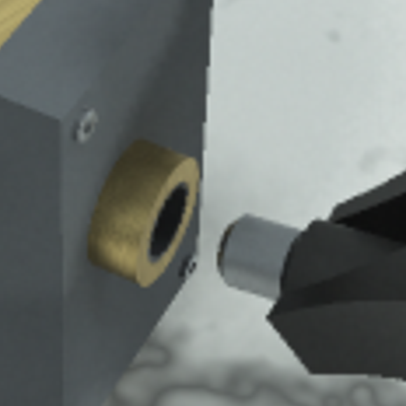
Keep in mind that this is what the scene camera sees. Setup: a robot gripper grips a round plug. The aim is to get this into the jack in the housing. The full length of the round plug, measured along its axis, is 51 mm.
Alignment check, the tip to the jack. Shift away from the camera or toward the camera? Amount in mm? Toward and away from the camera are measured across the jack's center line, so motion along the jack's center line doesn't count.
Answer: 0 mm
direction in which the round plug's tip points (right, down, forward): [-0.88, -0.21, 0.42]
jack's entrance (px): x=168, y=222
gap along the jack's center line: 11 mm
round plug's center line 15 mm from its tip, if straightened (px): x=310, y=281
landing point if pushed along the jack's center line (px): x=168, y=222

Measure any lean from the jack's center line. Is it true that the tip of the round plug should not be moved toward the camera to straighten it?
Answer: No

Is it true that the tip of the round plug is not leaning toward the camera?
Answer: Yes

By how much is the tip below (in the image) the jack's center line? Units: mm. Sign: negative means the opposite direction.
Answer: 0
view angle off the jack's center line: 73°
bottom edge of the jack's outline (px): x=153, y=258

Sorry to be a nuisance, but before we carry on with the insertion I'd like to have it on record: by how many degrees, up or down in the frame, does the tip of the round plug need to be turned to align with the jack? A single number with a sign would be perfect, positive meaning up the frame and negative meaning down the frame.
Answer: +5°
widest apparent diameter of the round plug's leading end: 52 px
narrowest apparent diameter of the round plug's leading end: 18 px
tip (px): x=228, y=247
